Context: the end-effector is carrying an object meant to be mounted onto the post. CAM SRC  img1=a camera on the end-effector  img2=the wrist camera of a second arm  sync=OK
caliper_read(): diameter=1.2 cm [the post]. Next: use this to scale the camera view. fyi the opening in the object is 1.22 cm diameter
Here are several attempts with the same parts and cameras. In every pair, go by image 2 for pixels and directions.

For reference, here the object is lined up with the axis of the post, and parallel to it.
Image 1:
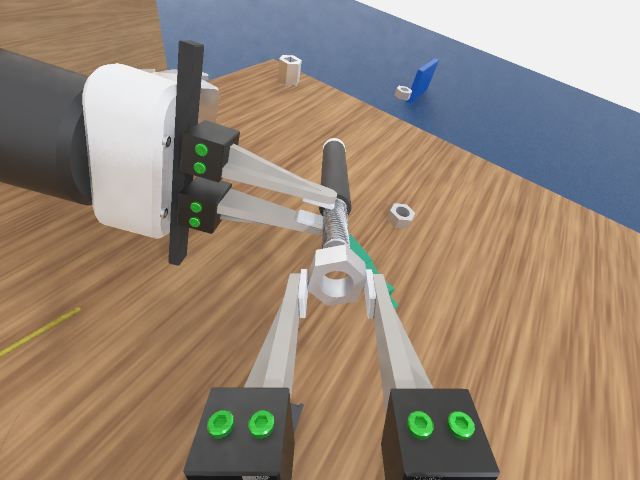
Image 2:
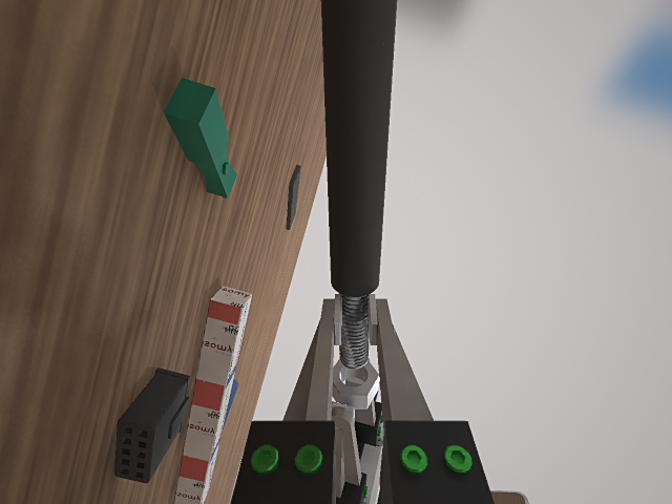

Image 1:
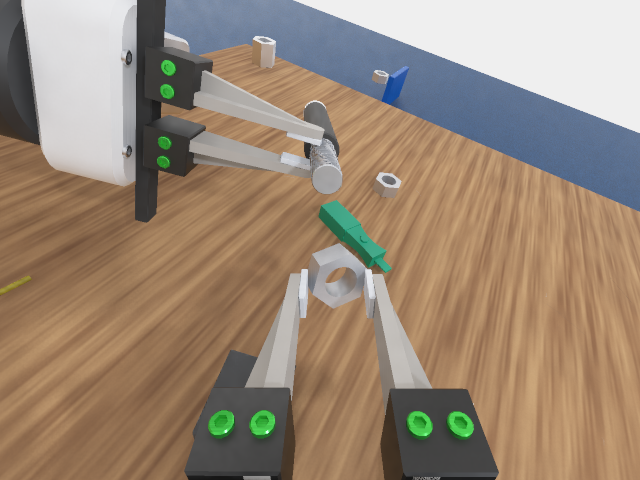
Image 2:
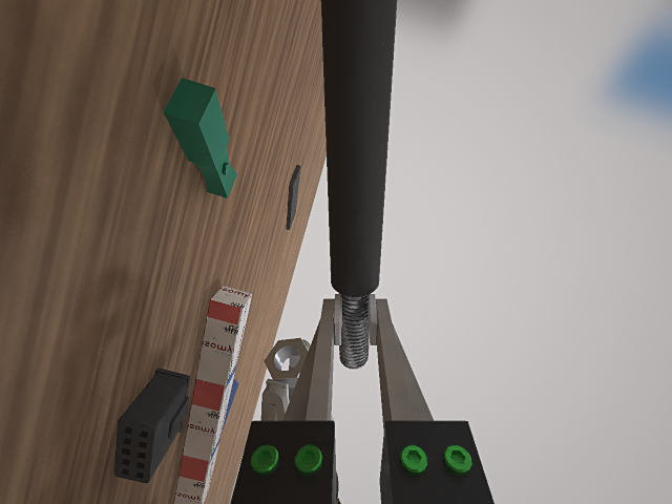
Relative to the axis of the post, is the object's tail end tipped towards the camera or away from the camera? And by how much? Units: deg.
12° away
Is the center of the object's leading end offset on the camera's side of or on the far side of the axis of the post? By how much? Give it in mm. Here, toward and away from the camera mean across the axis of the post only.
13.6 mm to the far side
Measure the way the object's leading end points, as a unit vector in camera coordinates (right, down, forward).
[-0.18, -0.68, -0.71]

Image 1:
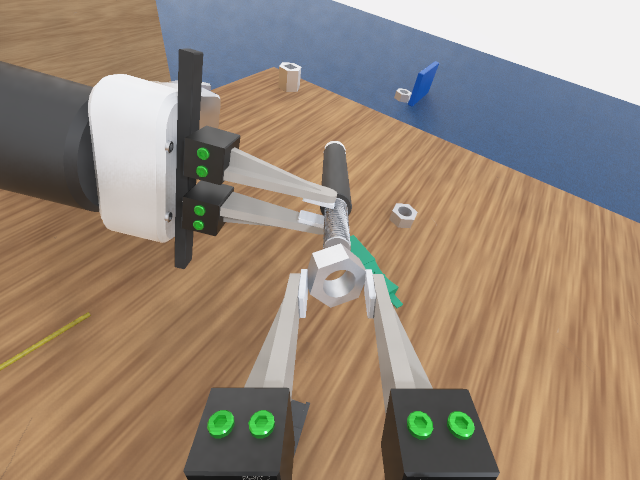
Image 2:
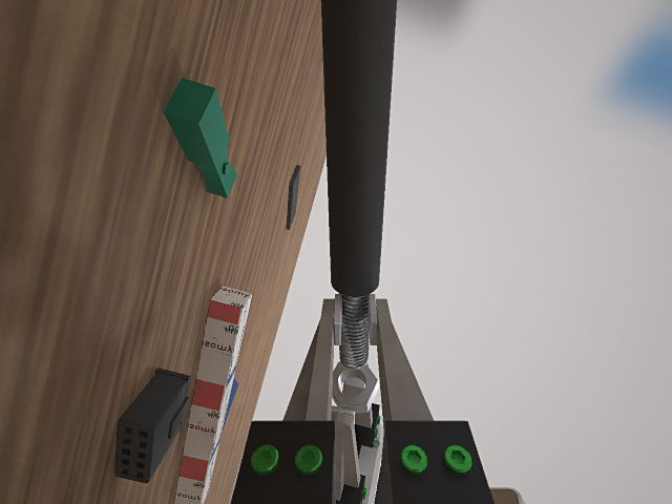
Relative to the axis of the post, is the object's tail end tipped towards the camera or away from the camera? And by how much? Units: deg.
14° away
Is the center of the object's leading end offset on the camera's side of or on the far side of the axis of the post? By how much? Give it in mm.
1.9 mm to the camera's side
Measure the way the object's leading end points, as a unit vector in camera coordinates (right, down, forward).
[-0.07, -0.67, -0.74]

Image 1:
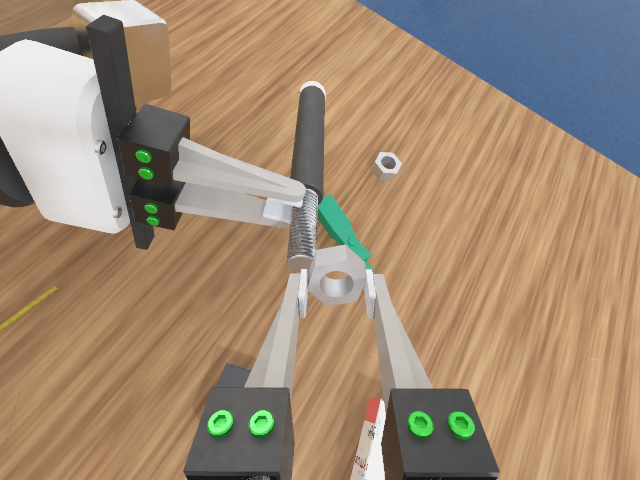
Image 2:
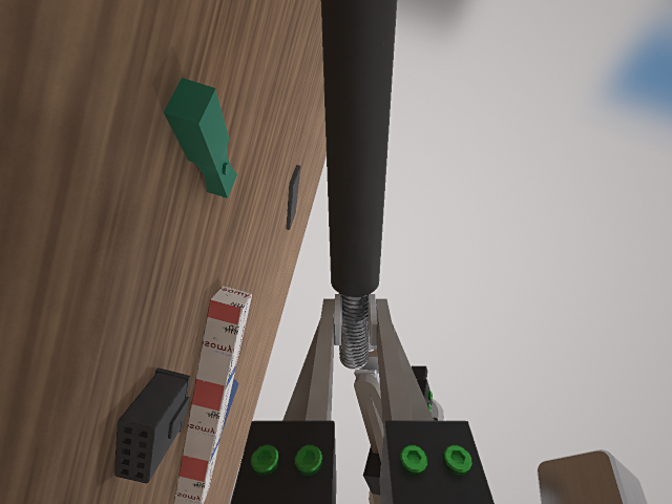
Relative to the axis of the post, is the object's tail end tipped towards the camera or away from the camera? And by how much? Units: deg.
5° towards
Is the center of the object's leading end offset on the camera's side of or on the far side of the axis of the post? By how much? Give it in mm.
12.6 mm to the far side
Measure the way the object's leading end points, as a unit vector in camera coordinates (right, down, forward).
[-0.30, -0.85, -0.44]
